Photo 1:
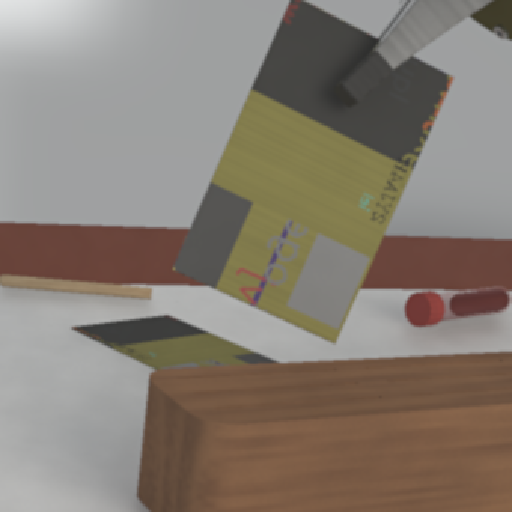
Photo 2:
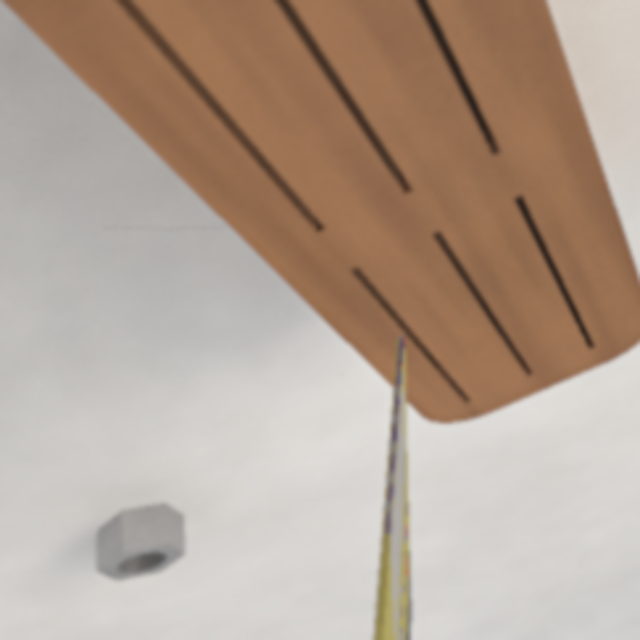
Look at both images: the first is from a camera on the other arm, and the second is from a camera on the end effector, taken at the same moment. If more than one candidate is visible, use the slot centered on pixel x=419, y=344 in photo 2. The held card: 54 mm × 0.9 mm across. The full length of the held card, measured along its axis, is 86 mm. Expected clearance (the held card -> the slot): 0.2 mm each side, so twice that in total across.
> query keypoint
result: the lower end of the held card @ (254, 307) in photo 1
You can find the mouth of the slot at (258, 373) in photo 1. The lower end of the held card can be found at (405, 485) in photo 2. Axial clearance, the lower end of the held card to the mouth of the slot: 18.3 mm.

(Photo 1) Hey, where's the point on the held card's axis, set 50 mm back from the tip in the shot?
(323, 150)

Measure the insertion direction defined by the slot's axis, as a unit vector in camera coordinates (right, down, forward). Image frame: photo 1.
[-0.10, 0.92, 0.37]

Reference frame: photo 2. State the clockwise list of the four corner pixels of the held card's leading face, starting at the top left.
(397, 343), (404, 343), (411, 606), (405, 606)

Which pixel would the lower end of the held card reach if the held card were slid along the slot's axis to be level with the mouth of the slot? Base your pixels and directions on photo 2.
(377, 363)

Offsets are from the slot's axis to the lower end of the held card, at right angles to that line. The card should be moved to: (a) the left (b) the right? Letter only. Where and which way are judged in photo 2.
b

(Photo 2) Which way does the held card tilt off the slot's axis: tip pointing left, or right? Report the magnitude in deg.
right, 14°

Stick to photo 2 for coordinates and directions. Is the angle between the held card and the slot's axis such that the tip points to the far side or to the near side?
far side

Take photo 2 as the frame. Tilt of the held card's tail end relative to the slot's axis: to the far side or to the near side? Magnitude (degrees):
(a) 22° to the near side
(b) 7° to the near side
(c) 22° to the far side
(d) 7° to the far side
a

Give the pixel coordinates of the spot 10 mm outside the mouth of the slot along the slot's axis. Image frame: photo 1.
(263, 341)

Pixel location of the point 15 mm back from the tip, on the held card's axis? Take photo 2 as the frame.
(399, 591)

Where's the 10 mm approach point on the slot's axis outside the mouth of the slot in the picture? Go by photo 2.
(436, 407)

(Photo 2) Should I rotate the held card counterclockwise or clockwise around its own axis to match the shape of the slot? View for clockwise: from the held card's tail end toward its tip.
counterclockwise

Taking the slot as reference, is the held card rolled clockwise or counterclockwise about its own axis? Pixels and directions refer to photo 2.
clockwise

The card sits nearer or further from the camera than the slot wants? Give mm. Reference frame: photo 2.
Further, 2 mm.

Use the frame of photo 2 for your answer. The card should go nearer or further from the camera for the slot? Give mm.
Nearer, 2 mm.

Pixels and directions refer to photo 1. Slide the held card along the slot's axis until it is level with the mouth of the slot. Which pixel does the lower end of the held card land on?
(246, 365)

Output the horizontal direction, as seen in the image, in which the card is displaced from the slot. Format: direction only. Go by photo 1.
left
